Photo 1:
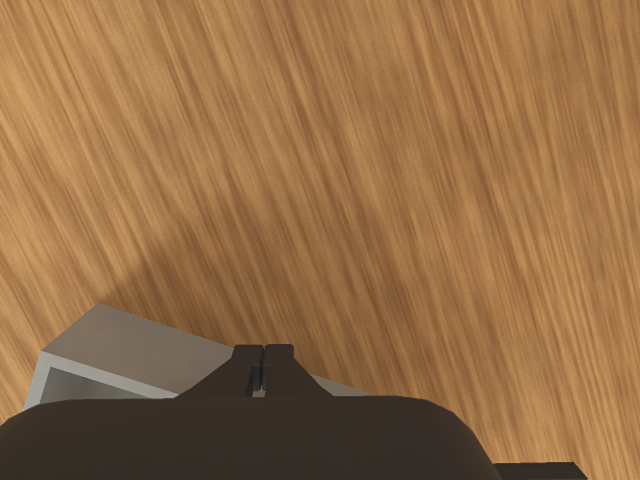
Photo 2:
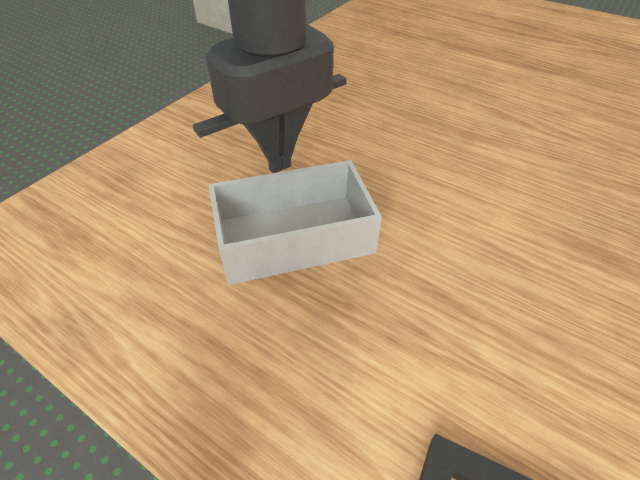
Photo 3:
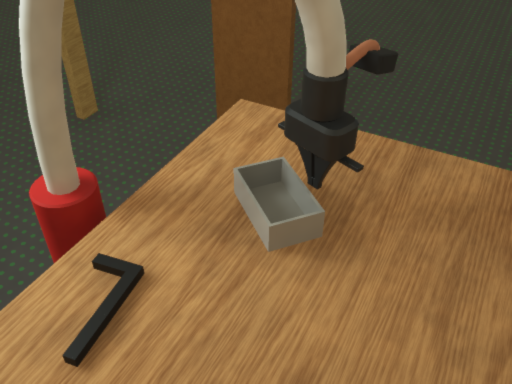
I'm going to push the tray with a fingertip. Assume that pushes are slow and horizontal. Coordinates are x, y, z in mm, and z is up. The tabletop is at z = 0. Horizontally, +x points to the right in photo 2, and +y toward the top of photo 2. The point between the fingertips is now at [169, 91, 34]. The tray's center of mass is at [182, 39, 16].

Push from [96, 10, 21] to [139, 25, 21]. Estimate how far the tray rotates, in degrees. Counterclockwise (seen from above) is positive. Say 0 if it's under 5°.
0
